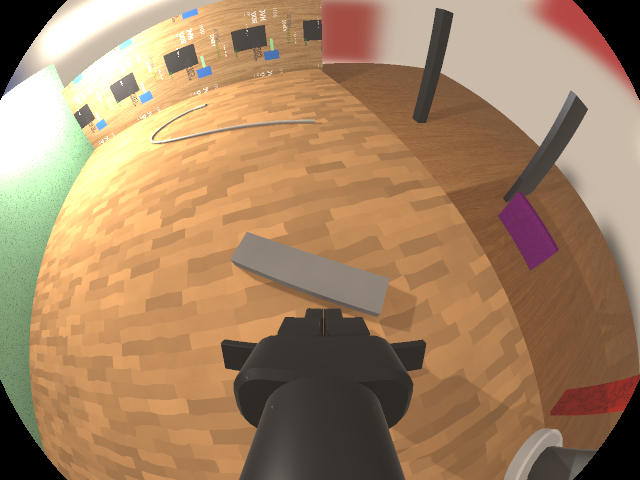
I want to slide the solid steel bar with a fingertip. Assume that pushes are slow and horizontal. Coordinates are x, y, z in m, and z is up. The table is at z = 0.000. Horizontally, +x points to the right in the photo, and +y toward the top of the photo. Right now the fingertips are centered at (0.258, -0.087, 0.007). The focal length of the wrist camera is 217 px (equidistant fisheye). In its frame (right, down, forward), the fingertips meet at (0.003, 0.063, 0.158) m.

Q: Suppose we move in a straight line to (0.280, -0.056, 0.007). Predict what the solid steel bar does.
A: It slides, and turns counterclockwise by about 20° (seen from above).

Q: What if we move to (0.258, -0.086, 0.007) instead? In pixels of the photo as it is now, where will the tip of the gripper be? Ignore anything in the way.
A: (323, 321)

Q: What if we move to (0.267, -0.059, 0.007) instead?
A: (335, 289)

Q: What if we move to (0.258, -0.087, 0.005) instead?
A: (323, 323)
